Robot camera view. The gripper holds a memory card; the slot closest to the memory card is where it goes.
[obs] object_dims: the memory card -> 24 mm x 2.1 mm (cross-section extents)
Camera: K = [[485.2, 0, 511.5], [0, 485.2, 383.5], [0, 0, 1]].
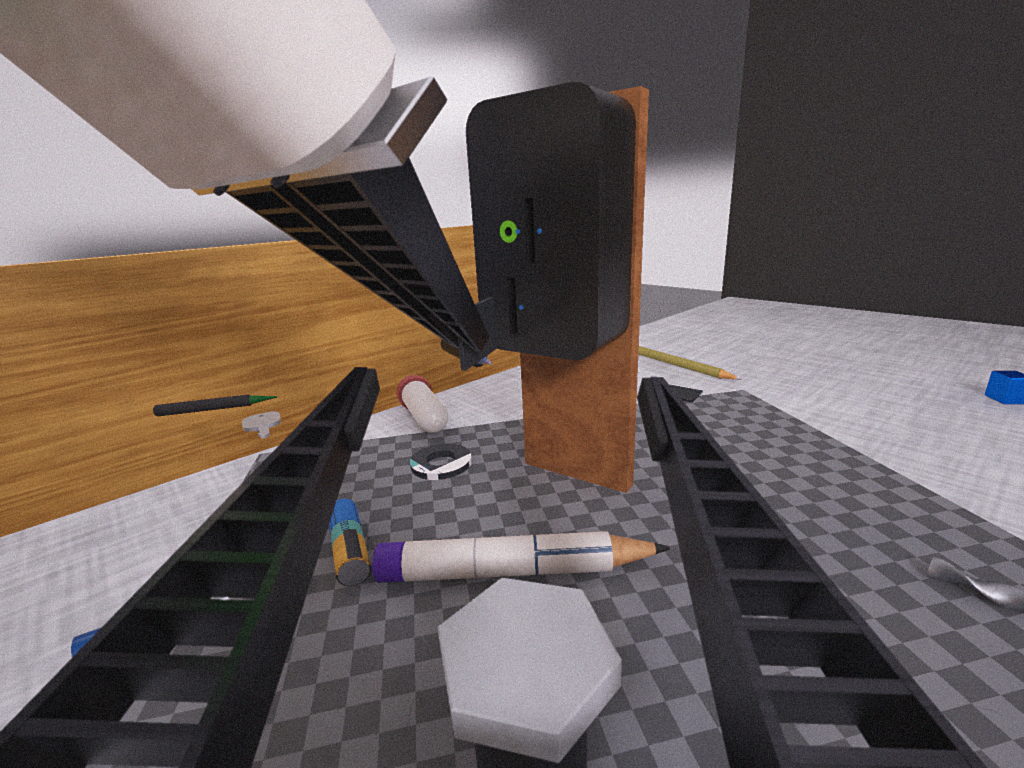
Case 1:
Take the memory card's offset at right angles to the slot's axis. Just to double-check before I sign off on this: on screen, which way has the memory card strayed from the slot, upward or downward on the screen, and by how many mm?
Downward, 4.2 mm
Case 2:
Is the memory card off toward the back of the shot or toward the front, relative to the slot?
Toward the back
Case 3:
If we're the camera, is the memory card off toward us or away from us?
away from us
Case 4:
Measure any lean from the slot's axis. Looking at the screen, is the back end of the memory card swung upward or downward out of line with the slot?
downward
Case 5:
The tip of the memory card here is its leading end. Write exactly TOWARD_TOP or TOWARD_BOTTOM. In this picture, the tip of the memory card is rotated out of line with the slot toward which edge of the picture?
TOWARD_TOP
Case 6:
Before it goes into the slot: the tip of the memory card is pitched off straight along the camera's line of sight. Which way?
Away from the lens
